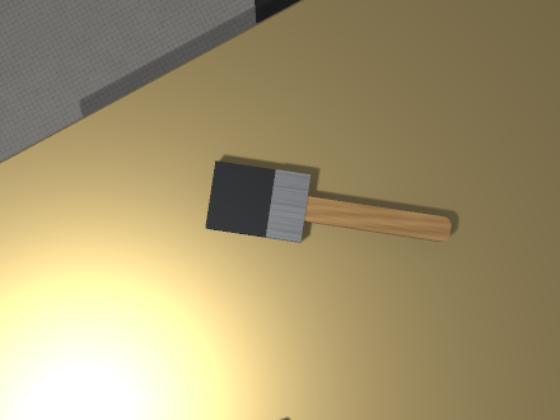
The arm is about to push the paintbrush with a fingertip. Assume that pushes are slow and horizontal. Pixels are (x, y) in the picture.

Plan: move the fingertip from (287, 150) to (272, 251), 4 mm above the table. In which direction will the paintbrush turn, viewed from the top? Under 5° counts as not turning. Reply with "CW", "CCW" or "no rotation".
CCW
